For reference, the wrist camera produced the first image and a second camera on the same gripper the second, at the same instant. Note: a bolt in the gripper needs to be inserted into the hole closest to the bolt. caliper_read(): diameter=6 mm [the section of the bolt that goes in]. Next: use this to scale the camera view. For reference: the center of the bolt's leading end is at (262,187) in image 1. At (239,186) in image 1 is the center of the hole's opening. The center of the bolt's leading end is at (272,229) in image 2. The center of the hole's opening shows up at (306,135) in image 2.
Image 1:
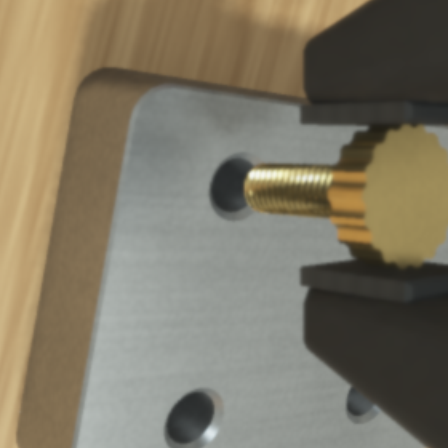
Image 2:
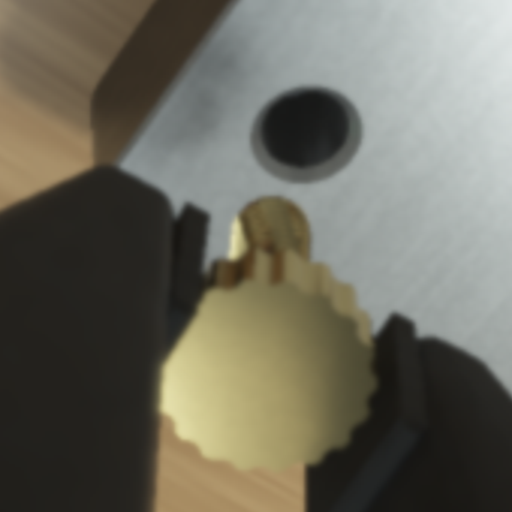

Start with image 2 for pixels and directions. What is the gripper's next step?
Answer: Swing the bolt's tail end 6° to the right and 11° further from the camera, pivoting on its leading end. Move the bolt 4.2 mm to the right and 1.3 mm nearer to the camera. Then push it straight in.
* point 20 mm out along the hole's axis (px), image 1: (339,228)
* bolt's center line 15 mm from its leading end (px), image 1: (355,193)
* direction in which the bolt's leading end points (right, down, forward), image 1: [-0.71, 0.00, 0.71]
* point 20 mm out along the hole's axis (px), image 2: (342,282)
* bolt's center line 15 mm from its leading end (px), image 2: (267,322)
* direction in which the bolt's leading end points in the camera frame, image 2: [0.05, -0.49, 0.87]
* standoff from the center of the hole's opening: 9.9 mm
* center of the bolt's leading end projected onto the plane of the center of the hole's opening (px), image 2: (258,160)
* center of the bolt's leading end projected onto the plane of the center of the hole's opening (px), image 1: (217,169)
